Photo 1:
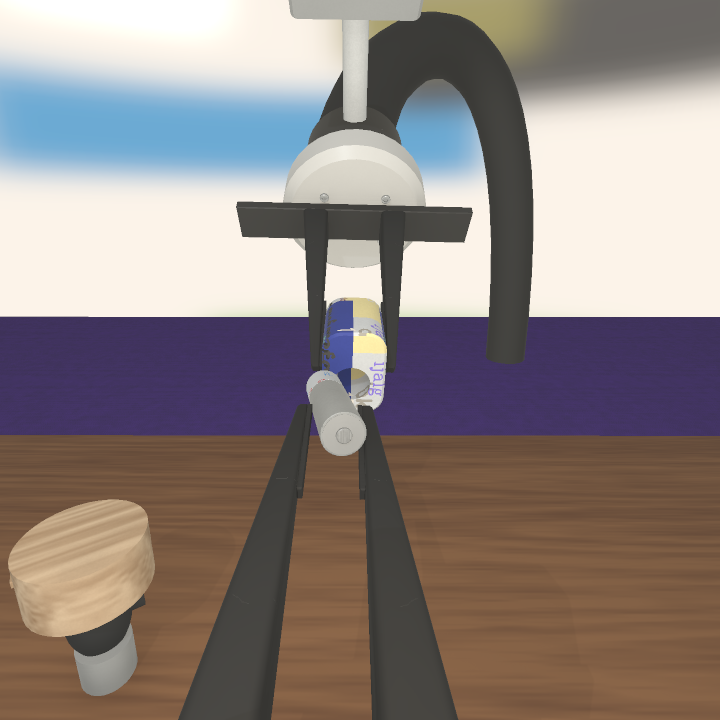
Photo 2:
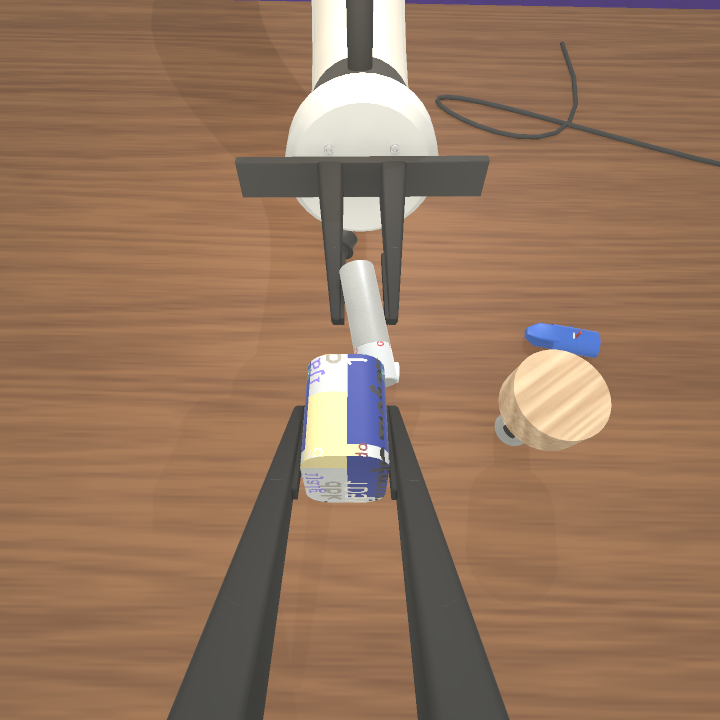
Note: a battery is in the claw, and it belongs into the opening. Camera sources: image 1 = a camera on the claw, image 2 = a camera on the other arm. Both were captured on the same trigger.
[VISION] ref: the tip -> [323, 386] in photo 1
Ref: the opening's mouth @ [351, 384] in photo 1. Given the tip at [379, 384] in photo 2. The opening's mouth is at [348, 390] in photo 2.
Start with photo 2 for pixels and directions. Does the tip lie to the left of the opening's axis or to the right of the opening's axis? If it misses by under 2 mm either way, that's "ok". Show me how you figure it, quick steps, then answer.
Tip at [379, 384], opening at [348, 390]
Gap along the axis ≈ 2.6 mm
Pushed straight in, it lands at [379, 390]
Its miss has a component of 31.1 px right
Scale that way ≈ 2.71 px/mm
Offset = 31.1 / 2.71 = 11.5 mm
Answer: right

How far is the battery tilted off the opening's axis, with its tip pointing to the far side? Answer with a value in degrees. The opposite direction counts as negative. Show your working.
Tip at [379, 384]
50 mm back along its center line: [356, 268]
If it were straight, that would be at [375, 289]
The difference has a component of 26.1 px to the near side
At about 1.72 px/mm, that's 26.1 / 1.72 = 15.2 mm
Its back end leans asin(15.2 / 50) = 18° that way, so its tip points to the far side
Answer: 18

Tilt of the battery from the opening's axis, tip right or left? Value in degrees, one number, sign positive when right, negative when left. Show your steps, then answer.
Tip at [379, 384]
50 mm back along its center line: [356, 268]
If it were straight, that would be at [375, 289]
The difference has a component of 18.8 px left
At about 2.34 px/mm, that's 18.8 / 2.34 = 8.0 mm
Its back end leans asin(8.0 / 50) = 9° that way, so its tip points right
Answer: 9
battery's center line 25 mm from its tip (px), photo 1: [332, 407]
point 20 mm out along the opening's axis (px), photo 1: [351, 413]
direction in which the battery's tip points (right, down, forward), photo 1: [-0.17, -0.21, 0.96]
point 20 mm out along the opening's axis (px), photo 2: [348, 347]
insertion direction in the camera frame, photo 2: [-0.01, 0.79, -0.61]
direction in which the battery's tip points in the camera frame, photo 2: [0.17, 0.93, -0.34]
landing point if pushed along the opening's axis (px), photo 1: [323, 383]

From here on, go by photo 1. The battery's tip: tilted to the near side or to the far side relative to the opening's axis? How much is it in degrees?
far side, 18°
